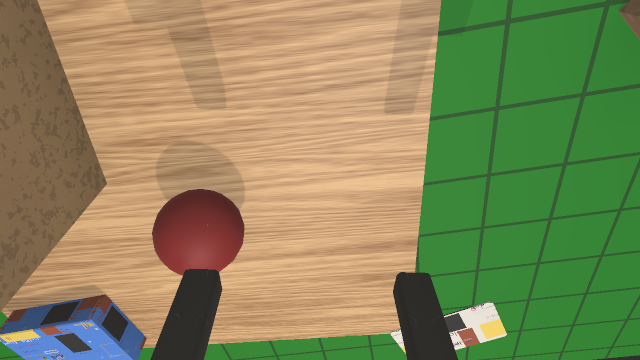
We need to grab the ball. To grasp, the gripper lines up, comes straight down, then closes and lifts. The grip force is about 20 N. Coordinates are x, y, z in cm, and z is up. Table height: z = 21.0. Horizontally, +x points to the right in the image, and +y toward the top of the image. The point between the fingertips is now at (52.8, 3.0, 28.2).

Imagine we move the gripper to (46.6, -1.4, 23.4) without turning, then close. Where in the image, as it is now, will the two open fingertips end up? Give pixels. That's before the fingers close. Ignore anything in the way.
(147, 261) and (268, 263)

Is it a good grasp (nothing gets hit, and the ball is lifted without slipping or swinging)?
No
